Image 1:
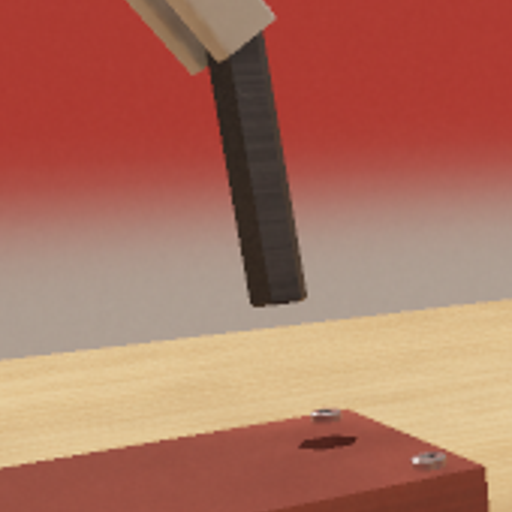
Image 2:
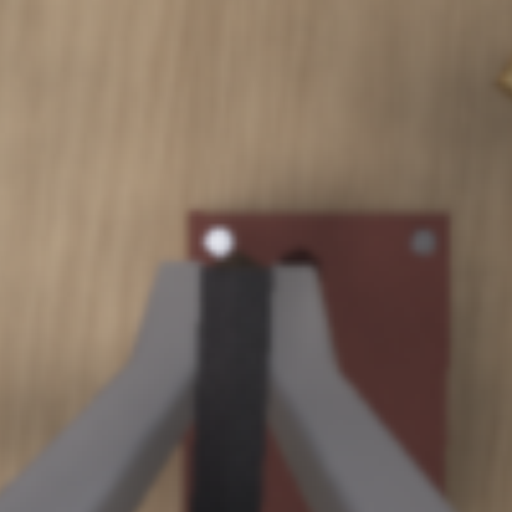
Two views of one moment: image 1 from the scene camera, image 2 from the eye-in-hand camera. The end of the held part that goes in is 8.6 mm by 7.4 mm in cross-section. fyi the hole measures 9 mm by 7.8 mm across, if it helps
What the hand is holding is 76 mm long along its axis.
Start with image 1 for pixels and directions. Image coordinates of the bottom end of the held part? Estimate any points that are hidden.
(279,303)

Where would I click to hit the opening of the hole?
(327,442)

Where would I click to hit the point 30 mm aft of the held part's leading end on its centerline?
(244,95)

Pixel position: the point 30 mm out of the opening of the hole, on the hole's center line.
(303,232)

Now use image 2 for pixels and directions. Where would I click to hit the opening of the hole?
(298,271)

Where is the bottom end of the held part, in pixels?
(236,275)

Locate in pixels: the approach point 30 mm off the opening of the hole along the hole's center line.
(325,275)

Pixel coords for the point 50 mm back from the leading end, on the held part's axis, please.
(236,294)

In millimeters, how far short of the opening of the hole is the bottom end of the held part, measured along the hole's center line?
18.9 mm

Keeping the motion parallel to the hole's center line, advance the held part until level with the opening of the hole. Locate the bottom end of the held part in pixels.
(227,272)

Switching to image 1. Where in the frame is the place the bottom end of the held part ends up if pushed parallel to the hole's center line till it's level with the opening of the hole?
(295,427)

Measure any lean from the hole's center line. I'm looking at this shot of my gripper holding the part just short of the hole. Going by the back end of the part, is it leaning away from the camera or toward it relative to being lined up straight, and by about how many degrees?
Away from the camera, 4°

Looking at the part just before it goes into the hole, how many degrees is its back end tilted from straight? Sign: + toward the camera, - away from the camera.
-4°

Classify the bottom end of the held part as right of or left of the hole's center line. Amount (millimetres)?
Left, 4.4 mm

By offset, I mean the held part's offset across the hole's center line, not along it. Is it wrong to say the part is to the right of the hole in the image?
Yes

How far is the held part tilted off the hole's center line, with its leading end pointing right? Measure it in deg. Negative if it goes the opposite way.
3

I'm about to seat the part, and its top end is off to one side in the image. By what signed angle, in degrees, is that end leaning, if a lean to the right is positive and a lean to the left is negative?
-3°

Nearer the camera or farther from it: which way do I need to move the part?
Nearer the camera.

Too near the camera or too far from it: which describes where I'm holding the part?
Too far from it.

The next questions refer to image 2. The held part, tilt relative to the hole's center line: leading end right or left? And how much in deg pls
Right, 5 degrees
